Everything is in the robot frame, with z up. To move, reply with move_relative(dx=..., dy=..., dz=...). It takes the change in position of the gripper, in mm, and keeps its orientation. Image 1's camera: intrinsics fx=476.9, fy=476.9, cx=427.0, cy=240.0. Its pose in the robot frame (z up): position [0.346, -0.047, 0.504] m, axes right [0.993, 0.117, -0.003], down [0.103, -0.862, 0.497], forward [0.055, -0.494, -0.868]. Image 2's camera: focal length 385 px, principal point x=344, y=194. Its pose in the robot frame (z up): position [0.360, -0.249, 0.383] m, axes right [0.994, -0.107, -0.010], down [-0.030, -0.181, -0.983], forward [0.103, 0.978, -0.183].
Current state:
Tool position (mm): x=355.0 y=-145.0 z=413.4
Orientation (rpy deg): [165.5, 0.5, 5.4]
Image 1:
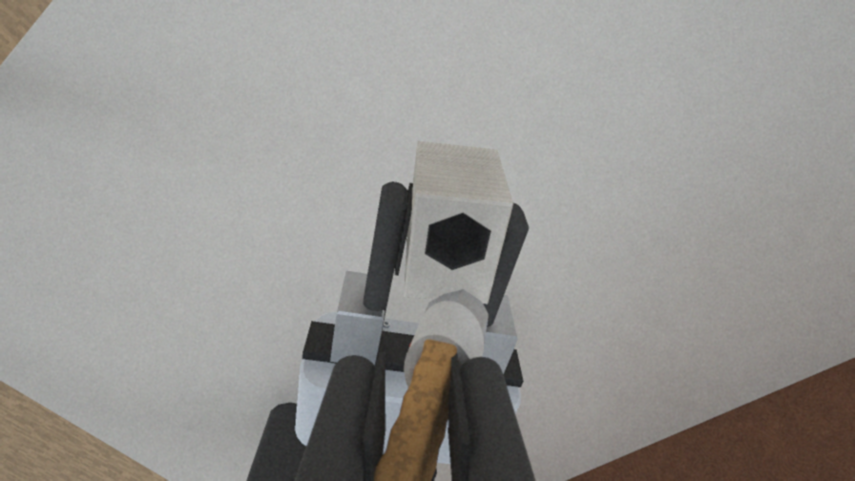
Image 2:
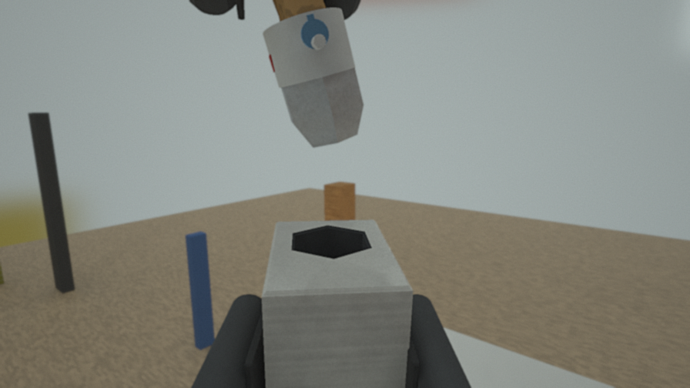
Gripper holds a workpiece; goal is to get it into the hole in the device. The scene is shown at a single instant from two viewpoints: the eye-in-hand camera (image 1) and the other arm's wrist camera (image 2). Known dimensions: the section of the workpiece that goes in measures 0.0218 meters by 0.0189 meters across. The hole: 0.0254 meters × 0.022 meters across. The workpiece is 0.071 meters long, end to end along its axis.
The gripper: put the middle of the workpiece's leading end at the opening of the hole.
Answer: move_relative(dx=-0.8, dy=6.1, dz=-31.0)
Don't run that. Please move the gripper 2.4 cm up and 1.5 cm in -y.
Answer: move_relative(dx=0.0, dy=-15.0, dz=24.0)
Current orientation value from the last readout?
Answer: [165.5, 0.5, 5.4]
